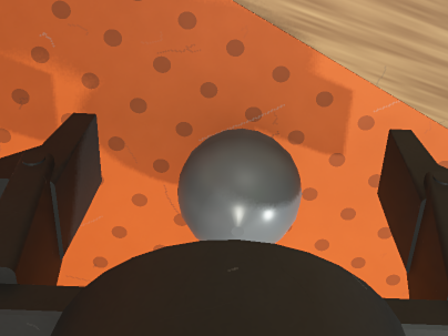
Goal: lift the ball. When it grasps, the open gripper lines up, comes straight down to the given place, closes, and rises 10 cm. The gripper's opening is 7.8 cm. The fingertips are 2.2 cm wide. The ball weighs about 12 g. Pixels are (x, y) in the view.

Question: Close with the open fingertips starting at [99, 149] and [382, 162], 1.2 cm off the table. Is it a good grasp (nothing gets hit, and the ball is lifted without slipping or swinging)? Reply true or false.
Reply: true
